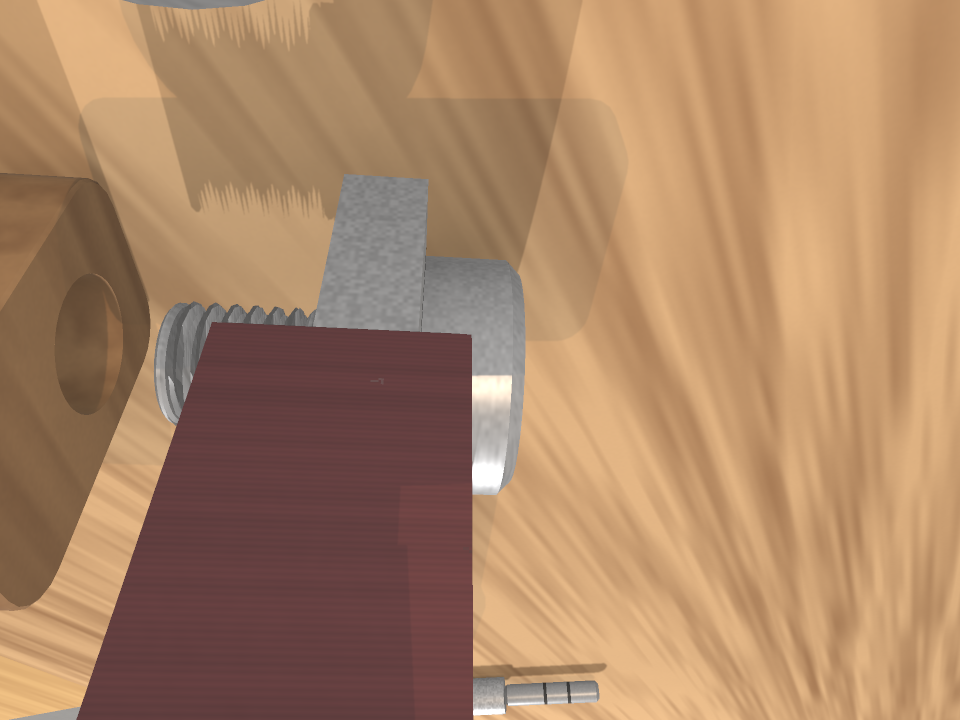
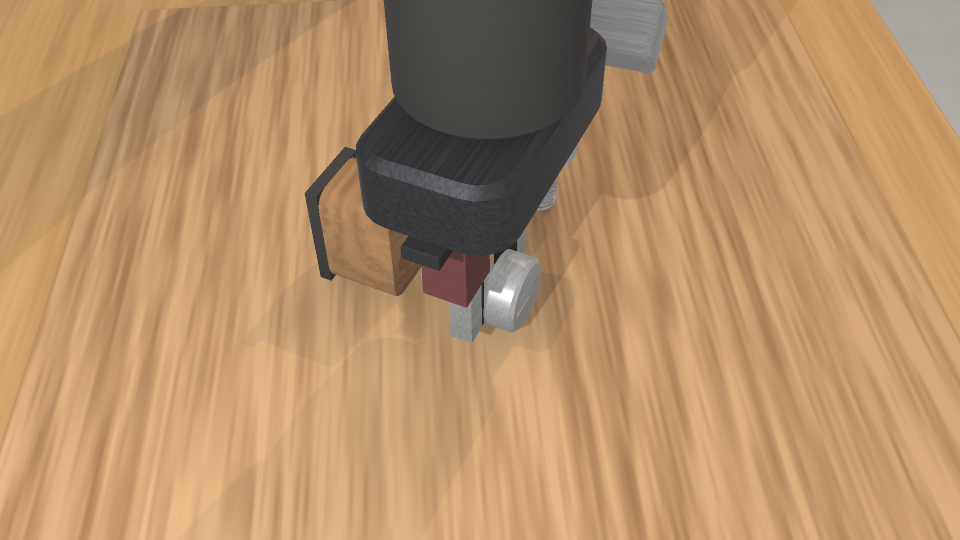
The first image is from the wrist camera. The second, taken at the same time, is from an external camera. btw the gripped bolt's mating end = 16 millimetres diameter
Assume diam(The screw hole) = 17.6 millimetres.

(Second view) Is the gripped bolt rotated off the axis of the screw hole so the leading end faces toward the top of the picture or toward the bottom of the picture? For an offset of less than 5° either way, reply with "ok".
ok
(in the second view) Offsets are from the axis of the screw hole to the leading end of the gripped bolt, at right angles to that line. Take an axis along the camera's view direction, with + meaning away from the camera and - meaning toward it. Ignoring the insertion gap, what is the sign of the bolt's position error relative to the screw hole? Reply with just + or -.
-
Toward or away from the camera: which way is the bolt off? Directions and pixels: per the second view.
Toward the camera
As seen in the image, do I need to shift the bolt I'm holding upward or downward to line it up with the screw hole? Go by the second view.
upward
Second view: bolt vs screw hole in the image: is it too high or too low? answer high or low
low
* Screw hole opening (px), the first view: (92, 344)
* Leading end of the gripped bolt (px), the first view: (176, 362)
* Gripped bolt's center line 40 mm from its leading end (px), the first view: (489, 376)
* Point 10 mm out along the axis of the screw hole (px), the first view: (174, 348)
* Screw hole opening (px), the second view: (409, 253)
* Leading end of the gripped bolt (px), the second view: (428, 262)
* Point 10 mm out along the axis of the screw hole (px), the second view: (431, 260)
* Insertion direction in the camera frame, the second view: [-0.90, -0.30, 0.30]
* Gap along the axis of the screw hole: 10 mm
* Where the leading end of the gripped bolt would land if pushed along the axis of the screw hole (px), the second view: (406, 255)
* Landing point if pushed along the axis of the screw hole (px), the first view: (96, 359)
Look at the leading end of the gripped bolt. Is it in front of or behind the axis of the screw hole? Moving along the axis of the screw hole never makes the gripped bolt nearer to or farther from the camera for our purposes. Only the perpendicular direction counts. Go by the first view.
Behind
